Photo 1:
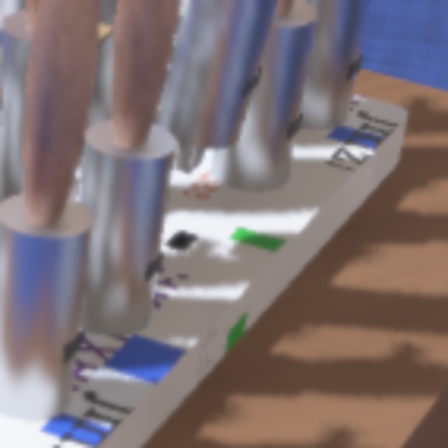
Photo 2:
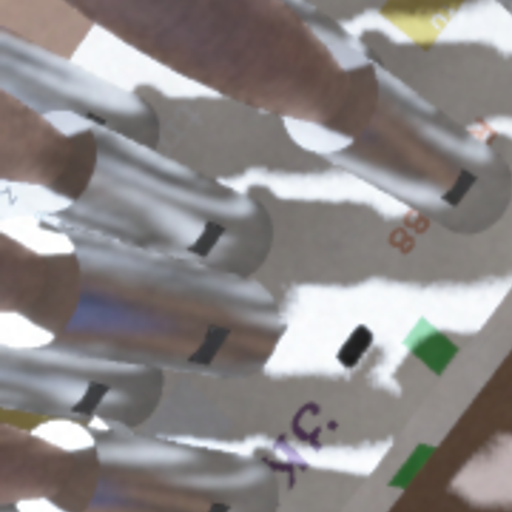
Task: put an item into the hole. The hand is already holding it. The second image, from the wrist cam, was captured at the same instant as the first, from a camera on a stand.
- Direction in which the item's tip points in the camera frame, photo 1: [-0.14, 0.71, 0.69]
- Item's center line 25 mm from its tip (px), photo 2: [76, 293]
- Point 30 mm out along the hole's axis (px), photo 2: [141, 272]

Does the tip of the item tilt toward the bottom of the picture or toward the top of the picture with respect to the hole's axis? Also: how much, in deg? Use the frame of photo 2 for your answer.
Up, 4.4°

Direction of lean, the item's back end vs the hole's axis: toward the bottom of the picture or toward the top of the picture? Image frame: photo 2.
Down
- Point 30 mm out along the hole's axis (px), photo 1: [214, 29]

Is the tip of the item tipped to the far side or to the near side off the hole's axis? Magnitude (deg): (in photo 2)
Far side, 5.5°

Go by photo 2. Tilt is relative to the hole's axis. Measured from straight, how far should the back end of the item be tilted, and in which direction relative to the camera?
5.5°, away from the camera
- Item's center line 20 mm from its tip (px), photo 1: [225, 27]
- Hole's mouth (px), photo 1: [181, 240]
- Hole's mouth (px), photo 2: [355, 346]

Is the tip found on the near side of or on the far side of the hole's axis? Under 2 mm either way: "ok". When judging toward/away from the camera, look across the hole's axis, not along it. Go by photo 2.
ok

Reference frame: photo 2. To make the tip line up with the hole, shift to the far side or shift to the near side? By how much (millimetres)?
Near side, 1 mm
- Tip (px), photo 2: [271, 335]
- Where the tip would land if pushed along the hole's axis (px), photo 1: [176, 246]
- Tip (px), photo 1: [188, 164]
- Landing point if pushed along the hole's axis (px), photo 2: [345, 359]

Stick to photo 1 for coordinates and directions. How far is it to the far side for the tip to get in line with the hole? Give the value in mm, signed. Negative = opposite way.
2

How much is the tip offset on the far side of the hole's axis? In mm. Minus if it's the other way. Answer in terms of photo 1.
-2
